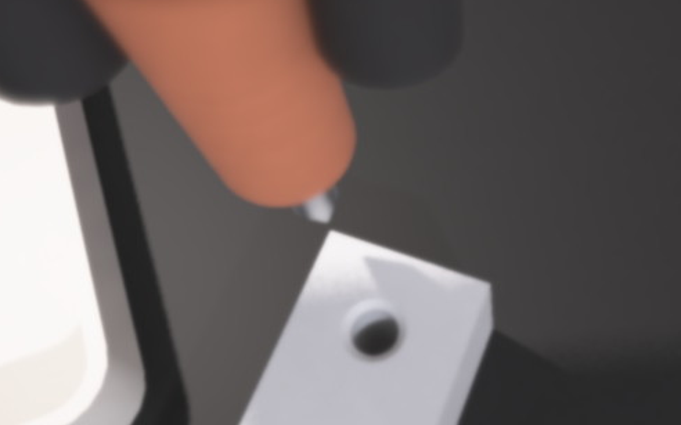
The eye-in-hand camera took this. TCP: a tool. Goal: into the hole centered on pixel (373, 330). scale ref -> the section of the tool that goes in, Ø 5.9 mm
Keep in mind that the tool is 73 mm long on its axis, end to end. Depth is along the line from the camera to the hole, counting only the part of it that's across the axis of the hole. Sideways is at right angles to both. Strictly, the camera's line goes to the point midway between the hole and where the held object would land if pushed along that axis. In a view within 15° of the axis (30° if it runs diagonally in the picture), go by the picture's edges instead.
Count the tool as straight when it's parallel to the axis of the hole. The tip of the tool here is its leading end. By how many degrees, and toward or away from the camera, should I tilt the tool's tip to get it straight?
4 degrees, toward the camera.

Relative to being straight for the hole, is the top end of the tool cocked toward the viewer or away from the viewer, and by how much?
Toward the viewer, 4°

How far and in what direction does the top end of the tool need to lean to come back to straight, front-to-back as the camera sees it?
4° away from the camera

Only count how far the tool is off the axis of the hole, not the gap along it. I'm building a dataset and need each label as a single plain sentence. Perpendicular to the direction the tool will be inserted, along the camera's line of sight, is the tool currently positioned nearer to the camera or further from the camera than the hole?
It is positioned further from the camera.
